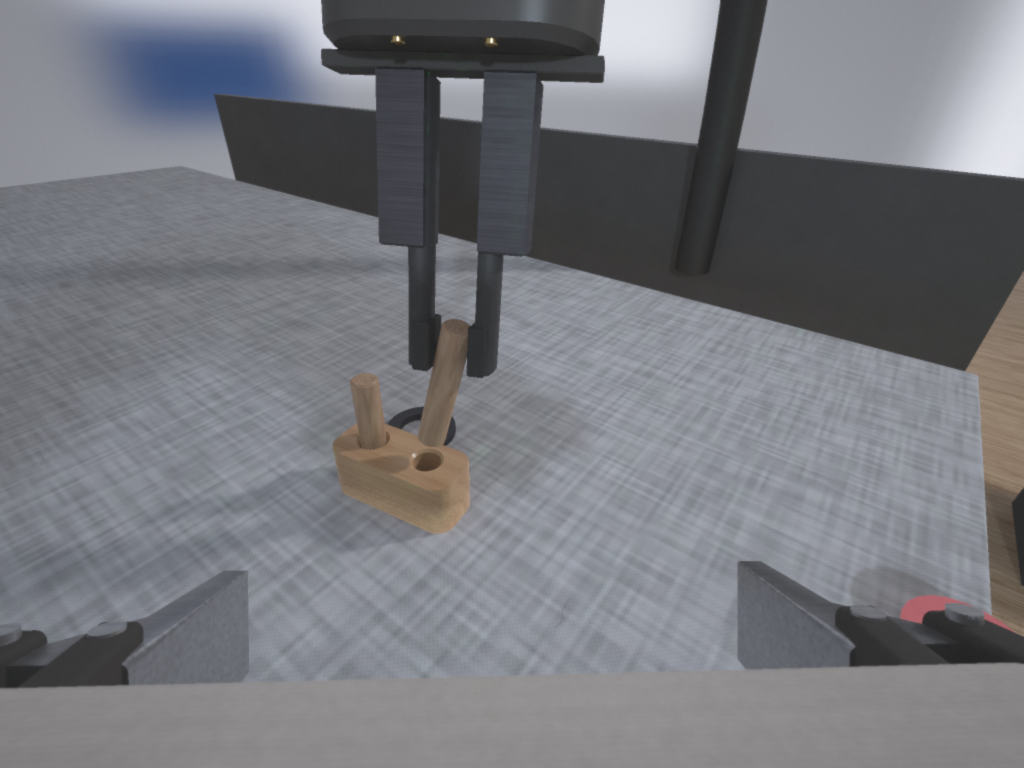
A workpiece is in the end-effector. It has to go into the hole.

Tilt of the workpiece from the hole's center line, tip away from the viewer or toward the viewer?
away

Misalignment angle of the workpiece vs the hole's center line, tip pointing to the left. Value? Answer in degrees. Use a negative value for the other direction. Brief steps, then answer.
Tip at (431, 438)
50 mm back along its center line: (449, 363)
If it were straight, that would be at (424, 356)
The difference has a component of 23.6 px to the right
At about 2.11 px/mm, that's 23.6 / 2.11 = 11.2 mm
Its rear end leans asin(11.2 / 50) = 13° that way, so its tip points to the left
Answer: 13
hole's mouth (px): (426, 459)
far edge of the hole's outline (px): (425, 450)
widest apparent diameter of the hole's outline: 29 px
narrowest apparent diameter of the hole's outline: 19 px
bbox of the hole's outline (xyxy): [411, 450, 441, 469]
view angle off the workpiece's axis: 47°
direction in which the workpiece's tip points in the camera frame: [-0.26, 0.78, 0.57]

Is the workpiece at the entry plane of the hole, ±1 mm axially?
no
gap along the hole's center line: 13.0 mm
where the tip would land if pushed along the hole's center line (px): (432, 457)
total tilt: 14°
